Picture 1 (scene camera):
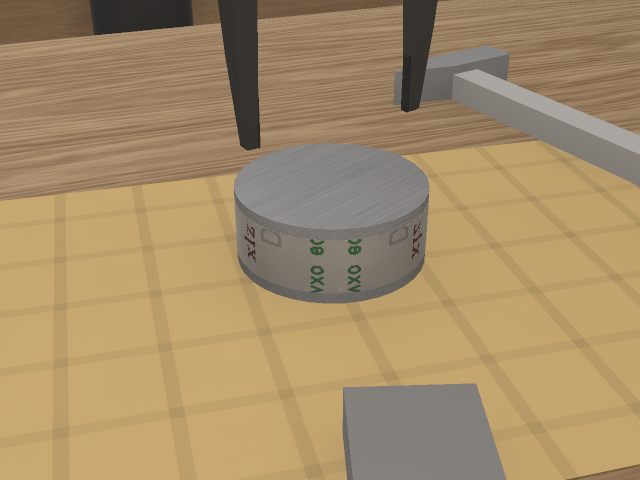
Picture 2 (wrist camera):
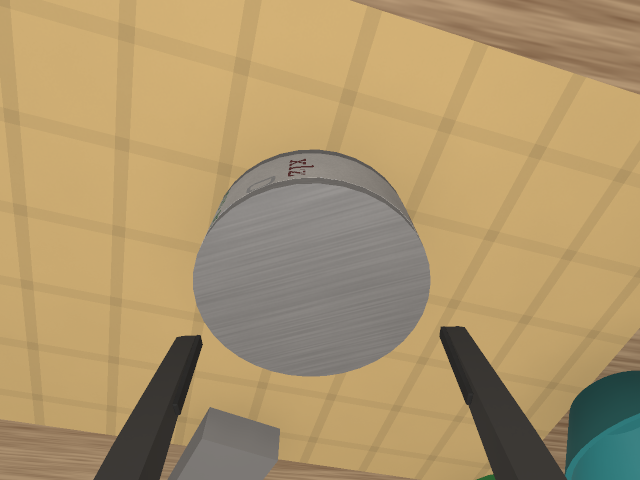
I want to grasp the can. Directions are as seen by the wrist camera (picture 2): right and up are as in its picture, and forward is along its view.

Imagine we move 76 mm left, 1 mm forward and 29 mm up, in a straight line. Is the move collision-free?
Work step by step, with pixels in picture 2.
Path of the gripper's tip: (321, 335) to (76, 242)
Height above the table: 59 mm to 42 mm
Nothing is in the way.
Answer: Yes.

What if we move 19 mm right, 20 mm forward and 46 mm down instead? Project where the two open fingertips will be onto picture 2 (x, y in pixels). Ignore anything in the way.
(271, 456) and (476, 448)

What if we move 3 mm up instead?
(201, 328) and (439, 320)

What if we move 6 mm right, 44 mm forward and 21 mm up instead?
(247, 261) and (422, 255)

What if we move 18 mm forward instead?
(217, 326) and (424, 319)

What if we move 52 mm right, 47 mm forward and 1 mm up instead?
(356, 310) and (528, 304)

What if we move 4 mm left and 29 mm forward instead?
(215, 320) and (407, 313)
